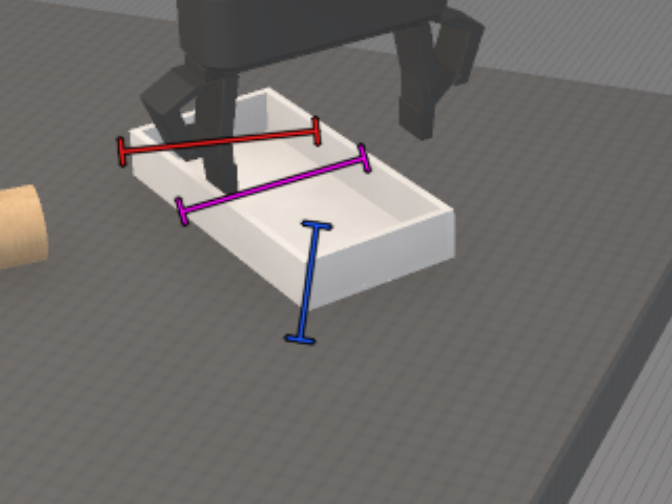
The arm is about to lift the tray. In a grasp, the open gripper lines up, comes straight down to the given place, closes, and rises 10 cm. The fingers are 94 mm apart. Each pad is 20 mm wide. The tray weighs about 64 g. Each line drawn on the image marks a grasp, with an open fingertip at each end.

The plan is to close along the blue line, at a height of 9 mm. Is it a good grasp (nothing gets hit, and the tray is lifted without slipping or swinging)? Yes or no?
Yes
